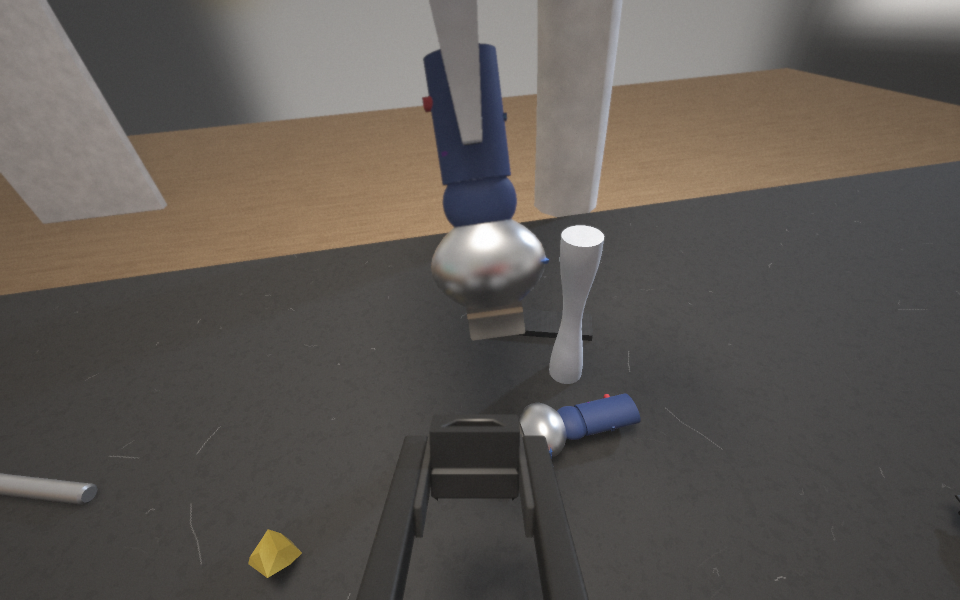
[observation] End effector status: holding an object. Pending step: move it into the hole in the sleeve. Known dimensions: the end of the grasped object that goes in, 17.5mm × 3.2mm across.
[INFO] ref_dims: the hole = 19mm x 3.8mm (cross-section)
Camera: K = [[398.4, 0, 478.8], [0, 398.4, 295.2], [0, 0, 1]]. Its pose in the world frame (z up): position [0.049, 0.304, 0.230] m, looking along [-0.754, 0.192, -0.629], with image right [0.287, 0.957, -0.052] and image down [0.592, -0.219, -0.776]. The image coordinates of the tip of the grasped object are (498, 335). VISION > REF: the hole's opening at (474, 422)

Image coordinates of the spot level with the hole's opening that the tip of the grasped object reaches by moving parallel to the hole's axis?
(497, 406)
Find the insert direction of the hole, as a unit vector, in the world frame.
[0.43, -0.18, -0.89]
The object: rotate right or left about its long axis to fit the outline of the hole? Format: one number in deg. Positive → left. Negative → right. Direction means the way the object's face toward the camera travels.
0
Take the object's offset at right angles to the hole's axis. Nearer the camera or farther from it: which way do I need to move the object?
Nearer the camera.
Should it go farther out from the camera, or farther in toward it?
Farther in toward the camera, 11.0 mm.
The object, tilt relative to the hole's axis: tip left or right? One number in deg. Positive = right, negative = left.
8
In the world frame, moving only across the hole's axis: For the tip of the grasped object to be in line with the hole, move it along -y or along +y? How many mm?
-y, 9.6 mm
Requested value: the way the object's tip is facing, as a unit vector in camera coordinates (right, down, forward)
[0.14, 0.97, 0.20]
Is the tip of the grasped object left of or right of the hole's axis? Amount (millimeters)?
Right, 7.2 mm
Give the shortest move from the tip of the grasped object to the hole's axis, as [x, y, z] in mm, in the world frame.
[7.1, -9.6, 5.4]
